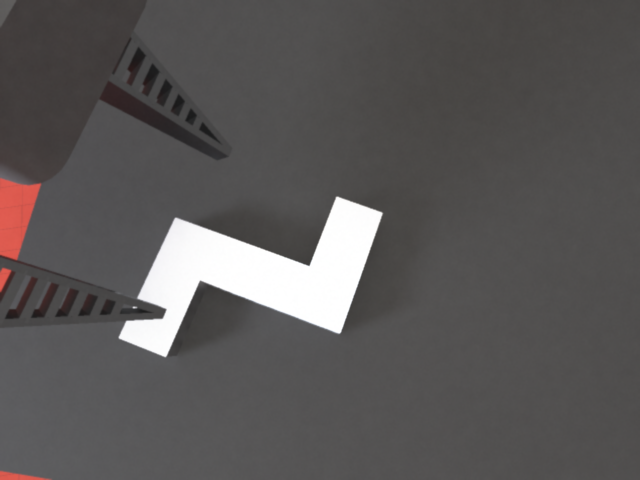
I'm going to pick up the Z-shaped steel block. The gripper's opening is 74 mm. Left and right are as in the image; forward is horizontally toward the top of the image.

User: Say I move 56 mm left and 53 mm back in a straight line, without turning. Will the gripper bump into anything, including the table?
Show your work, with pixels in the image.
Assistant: Path of the gripper's tip: [193, 229] to [56, 348]
Height above the table: 39 mm to 39 mm
Nothing is in the way.
Answer: No
